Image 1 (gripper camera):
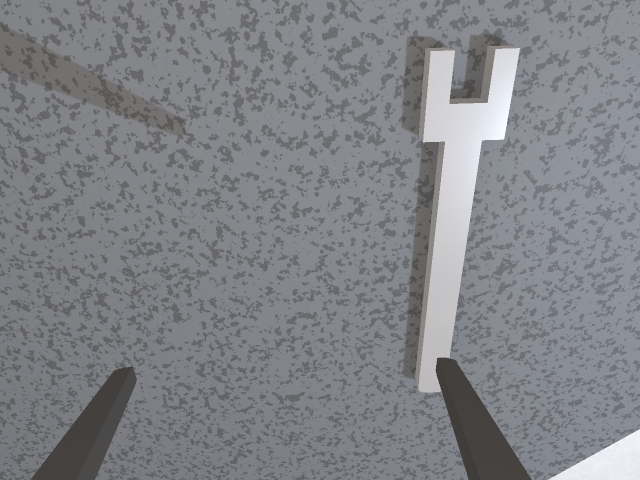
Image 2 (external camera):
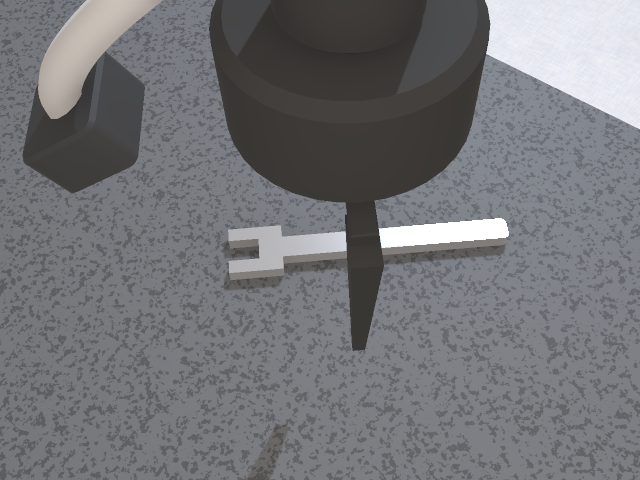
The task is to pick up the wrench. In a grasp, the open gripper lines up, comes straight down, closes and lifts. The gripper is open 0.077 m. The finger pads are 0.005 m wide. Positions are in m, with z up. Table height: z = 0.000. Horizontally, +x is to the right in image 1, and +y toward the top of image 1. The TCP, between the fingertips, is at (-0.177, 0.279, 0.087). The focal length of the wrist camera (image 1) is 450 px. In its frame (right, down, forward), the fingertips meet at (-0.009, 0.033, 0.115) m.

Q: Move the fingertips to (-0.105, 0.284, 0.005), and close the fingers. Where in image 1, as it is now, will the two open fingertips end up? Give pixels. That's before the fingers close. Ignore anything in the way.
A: (376, 214) and (564, 208)

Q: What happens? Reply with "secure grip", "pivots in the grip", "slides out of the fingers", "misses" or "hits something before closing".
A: secure grip

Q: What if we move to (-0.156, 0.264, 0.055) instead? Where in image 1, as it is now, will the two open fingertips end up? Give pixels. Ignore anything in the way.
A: (240, 332) and (470, 325)
